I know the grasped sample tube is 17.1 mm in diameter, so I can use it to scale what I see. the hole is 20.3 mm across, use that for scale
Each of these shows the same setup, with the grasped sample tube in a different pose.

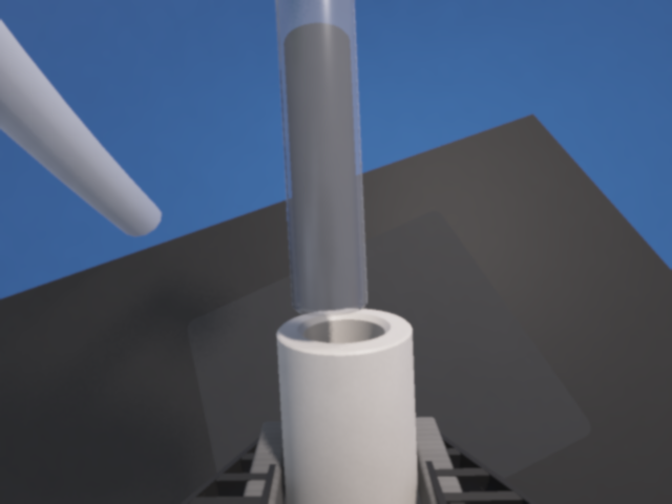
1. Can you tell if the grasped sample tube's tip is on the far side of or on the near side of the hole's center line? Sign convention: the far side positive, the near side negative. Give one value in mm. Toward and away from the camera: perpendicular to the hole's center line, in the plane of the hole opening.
-6.0
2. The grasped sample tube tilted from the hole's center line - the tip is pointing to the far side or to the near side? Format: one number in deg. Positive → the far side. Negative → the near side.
0
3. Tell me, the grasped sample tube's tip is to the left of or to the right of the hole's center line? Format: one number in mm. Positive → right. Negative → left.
-3.0
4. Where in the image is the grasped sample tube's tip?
(330, 306)
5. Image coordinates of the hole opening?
(343, 325)
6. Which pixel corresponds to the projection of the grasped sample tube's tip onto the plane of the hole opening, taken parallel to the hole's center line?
(331, 334)

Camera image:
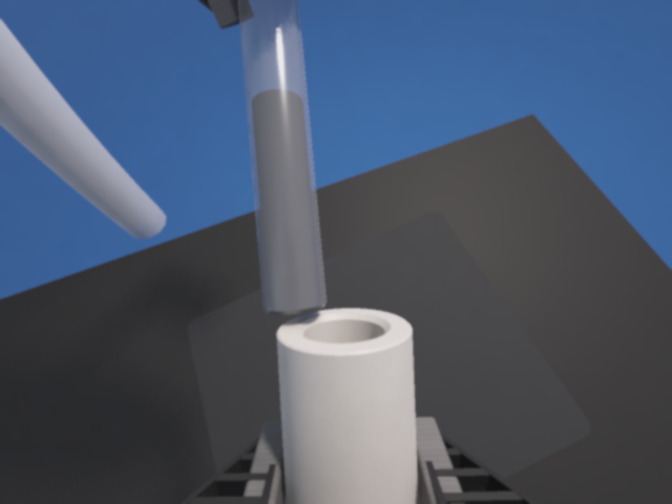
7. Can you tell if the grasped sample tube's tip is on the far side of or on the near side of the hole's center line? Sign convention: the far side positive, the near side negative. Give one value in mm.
8.1
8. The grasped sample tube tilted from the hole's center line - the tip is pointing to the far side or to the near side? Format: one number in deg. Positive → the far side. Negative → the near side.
-6
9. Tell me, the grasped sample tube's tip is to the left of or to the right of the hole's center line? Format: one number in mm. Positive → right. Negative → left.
-12.2
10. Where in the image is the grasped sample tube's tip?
(295, 309)
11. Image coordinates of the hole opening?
(343, 325)
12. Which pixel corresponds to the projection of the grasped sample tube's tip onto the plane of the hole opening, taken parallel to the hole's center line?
(296, 319)

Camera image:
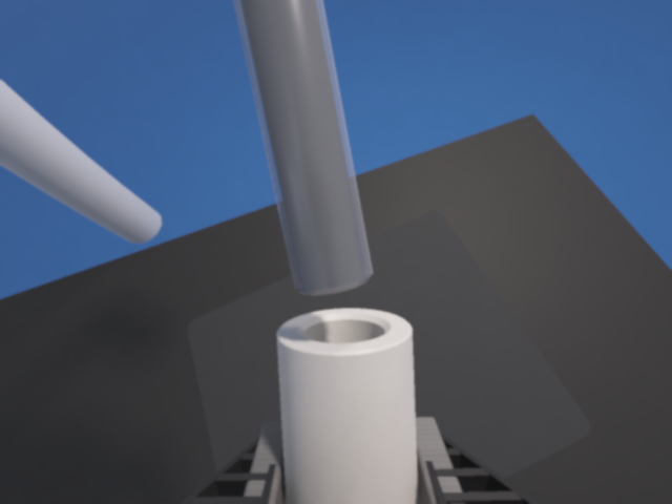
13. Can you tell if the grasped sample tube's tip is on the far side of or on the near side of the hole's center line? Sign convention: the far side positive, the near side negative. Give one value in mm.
-8.8
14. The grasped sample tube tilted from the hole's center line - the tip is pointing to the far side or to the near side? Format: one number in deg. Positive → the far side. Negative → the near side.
4
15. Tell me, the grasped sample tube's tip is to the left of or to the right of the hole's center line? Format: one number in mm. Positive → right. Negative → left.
-1.6
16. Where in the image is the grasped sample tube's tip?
(334, 283)
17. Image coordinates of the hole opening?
(343, 325)
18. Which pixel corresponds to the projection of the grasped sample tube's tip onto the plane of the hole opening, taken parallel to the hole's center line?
(337, 339)

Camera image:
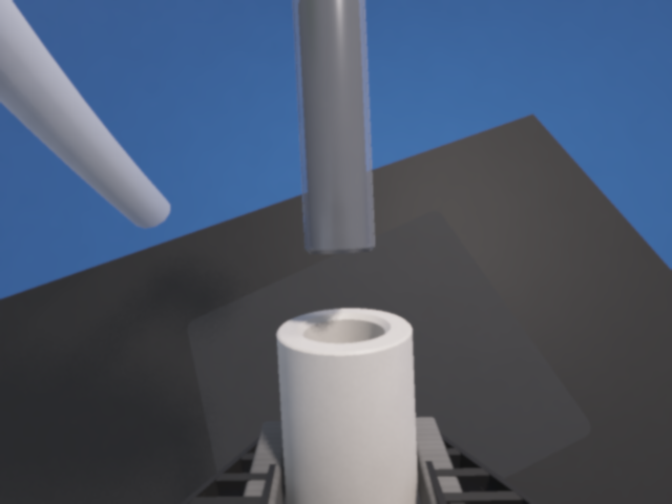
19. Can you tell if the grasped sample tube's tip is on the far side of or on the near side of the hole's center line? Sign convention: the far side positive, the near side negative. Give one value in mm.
0.0
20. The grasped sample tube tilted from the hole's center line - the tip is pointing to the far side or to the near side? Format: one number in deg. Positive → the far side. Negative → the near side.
0
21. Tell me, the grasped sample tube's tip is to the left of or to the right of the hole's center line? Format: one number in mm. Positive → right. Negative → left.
0.0
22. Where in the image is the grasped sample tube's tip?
(340, 251)
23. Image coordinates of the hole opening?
(343, 325)
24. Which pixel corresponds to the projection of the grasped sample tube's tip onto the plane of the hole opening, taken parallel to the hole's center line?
(343, 325)

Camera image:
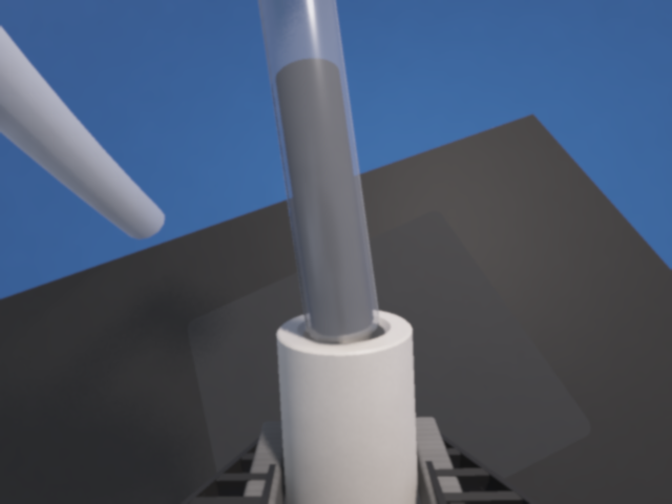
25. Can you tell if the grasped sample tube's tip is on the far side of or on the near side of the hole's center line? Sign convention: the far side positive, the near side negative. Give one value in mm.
-5.0
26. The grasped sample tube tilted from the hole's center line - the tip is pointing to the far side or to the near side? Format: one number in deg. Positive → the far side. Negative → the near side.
-1
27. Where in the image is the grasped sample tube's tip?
(343, 329)
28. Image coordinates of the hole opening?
(343, 325)
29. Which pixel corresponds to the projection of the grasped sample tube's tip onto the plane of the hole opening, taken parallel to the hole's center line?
(343, 332)

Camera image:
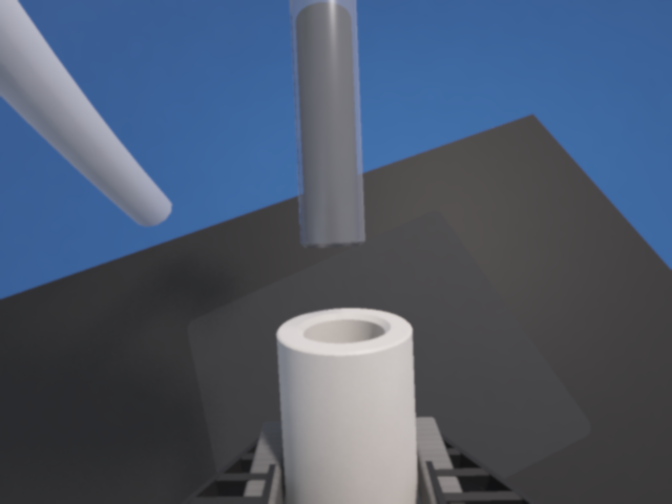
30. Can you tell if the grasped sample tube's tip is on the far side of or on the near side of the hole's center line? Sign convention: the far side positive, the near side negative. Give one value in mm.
6.7
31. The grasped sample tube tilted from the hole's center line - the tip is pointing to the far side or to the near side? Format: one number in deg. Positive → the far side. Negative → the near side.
0
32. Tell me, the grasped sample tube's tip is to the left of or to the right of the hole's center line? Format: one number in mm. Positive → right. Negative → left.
-1.7
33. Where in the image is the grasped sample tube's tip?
(333, 245)
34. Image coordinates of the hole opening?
(343, 325)
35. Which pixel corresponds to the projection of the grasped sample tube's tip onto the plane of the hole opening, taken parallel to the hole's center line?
(336, 318)

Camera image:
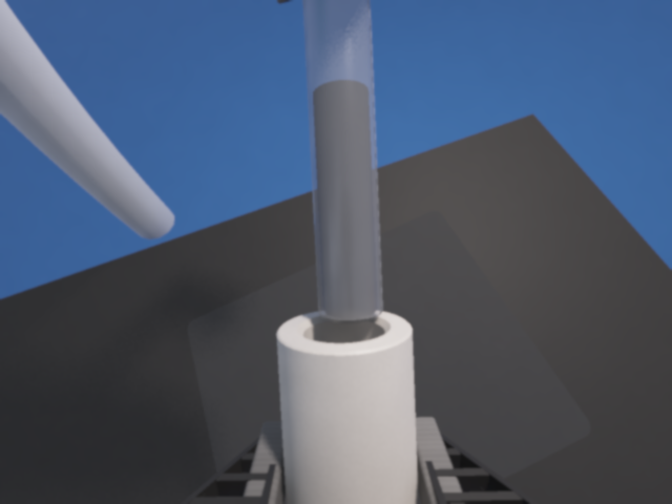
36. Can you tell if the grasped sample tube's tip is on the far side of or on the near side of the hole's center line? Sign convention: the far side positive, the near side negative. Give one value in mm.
5.9
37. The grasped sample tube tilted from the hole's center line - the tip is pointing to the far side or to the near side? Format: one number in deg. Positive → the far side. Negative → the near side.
0
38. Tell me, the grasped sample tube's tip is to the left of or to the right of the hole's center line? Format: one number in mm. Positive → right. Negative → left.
2.0
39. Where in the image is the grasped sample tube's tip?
(350, 314)
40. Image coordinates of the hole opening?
(343, 325)
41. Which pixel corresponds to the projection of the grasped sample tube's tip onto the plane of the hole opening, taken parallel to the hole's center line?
(350, 318)

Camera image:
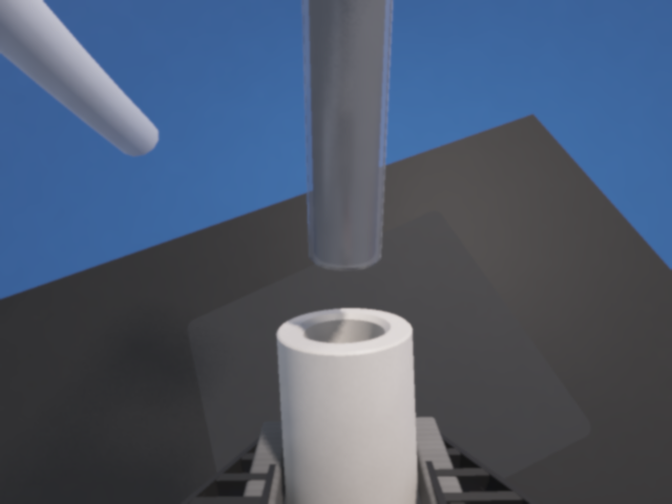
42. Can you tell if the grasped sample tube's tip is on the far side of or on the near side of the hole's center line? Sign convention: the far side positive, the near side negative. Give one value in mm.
-2.0
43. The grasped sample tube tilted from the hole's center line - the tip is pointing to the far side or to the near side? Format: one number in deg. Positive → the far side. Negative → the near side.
14
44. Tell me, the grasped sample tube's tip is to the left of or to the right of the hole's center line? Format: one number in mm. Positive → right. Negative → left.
1.0
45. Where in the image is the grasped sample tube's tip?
(344, 258)
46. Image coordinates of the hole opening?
(343, 325)
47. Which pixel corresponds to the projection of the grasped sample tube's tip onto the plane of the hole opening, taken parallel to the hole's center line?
(347, 328)
